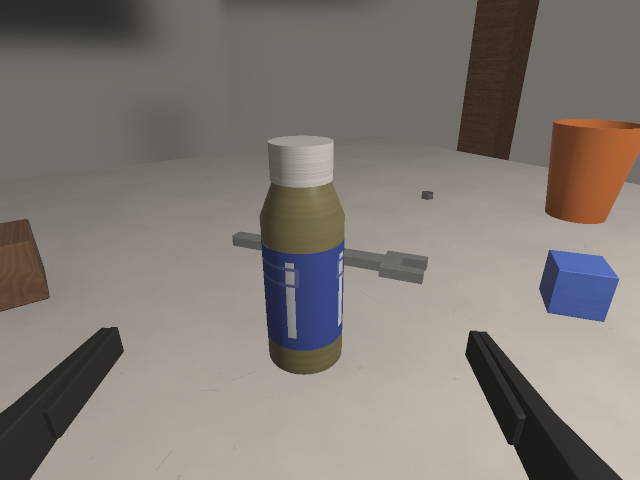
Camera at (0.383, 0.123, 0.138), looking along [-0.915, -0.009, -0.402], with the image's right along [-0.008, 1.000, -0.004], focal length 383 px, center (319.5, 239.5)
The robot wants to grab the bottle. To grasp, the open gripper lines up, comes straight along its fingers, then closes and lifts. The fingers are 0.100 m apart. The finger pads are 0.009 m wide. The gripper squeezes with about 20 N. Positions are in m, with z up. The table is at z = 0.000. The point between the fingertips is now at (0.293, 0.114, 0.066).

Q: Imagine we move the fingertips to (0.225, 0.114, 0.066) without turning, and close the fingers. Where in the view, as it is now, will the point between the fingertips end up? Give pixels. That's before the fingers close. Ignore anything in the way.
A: (304, 244)

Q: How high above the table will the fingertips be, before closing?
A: 0.066 m

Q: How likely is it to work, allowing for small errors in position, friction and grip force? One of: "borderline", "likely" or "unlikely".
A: borderline

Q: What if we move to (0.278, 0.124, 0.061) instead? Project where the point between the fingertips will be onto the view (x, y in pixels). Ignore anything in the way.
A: (326, 322)

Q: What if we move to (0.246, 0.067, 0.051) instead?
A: (189, 298)
